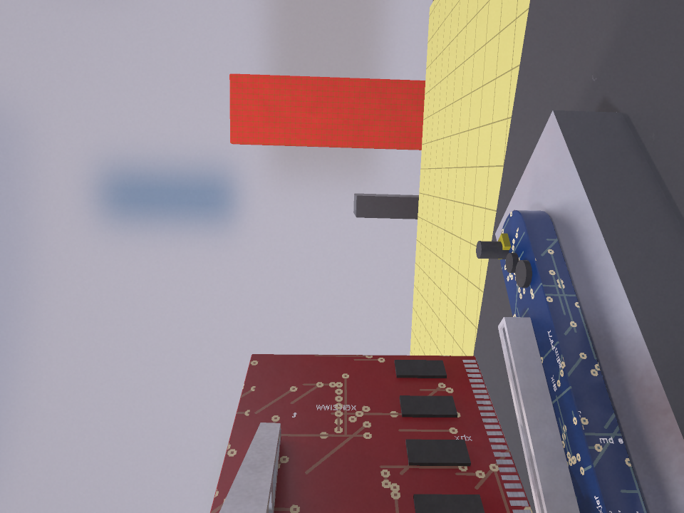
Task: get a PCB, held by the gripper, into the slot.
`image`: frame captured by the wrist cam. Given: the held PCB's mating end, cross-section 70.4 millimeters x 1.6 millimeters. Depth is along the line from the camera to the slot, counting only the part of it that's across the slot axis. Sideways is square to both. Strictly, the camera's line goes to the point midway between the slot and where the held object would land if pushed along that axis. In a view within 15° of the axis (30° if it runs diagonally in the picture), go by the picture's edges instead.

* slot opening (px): (531, 467)
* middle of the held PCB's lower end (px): (512, 460)
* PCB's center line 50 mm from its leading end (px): (289, 458)
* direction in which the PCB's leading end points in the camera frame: [1.00, 0.01, 0.00]
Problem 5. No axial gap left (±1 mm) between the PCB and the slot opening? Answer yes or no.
no
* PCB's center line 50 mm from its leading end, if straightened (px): (288, 456)
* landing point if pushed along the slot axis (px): (534, 460)
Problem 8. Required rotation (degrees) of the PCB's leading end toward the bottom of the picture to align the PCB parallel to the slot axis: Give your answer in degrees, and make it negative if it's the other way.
0
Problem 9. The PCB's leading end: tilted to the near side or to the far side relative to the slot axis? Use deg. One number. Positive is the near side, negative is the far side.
2
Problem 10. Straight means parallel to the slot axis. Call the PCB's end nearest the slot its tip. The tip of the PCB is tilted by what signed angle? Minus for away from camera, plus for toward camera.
+2°
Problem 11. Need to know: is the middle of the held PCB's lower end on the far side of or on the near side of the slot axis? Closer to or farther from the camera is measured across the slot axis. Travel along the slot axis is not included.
near side
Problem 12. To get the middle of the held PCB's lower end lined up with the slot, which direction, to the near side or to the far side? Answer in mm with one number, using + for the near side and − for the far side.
-2
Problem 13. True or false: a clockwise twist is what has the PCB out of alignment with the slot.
False
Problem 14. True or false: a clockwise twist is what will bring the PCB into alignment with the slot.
True
